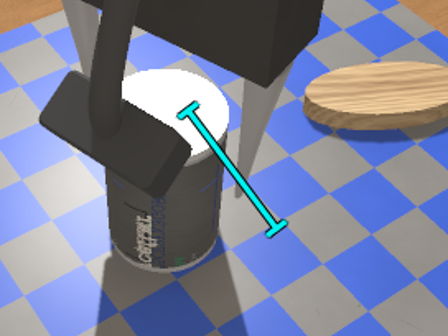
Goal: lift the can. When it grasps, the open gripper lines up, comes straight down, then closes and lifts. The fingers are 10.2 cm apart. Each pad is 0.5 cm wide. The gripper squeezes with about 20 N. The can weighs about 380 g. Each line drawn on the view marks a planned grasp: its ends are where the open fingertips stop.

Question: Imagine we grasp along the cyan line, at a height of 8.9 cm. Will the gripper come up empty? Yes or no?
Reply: Yes
